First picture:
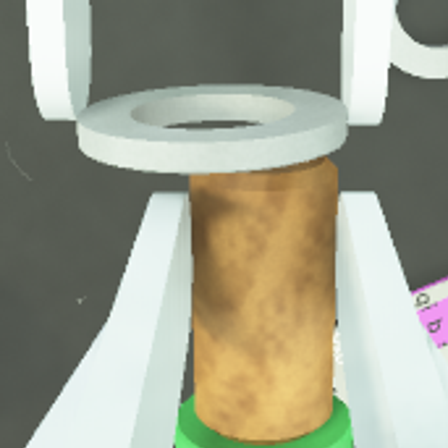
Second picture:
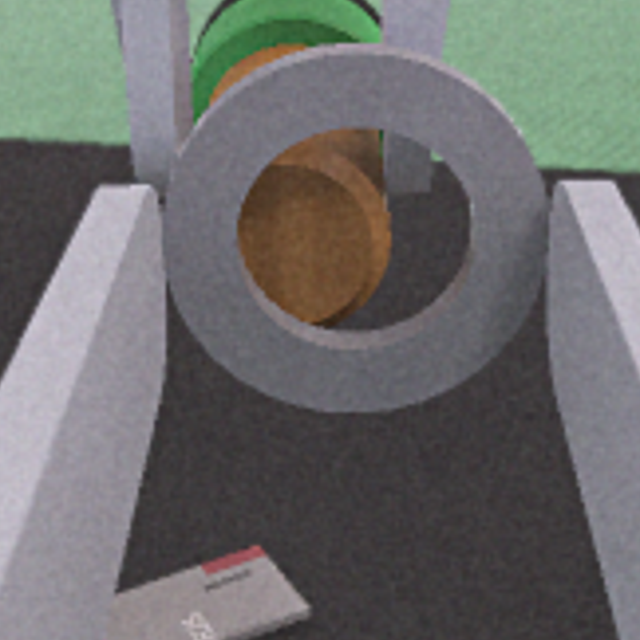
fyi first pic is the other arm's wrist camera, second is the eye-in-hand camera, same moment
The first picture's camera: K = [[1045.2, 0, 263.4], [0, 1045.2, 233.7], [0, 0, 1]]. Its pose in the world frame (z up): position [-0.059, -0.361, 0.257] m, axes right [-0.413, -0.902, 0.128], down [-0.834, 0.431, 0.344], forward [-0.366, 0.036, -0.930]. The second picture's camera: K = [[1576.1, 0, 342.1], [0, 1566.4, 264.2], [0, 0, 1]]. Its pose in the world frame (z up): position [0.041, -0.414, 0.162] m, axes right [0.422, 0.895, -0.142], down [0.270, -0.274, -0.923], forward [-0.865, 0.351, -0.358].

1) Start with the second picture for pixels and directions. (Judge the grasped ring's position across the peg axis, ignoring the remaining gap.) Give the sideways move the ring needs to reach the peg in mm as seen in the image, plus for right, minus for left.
-7 mm
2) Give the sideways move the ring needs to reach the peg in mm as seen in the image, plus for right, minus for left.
-7 mm
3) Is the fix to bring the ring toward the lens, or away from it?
Away from the lens, 4 mm.
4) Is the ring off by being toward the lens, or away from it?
Toward the lens, 4 mm.
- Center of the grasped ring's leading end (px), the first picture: (213, 138)
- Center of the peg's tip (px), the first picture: (263, 157)
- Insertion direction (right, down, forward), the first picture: [0.00, 0.94, 0.33]
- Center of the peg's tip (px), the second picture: (284, 247)
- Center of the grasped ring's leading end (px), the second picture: (354, 226)
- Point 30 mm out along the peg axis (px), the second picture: (276, 371)
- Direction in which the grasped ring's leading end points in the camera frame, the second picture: [-0.03, -0.38, 0.92]
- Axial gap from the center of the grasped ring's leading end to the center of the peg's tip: 4 mm
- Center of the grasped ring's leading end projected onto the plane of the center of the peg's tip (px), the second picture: (354, 213)
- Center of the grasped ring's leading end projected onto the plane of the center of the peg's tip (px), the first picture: (213, 163)
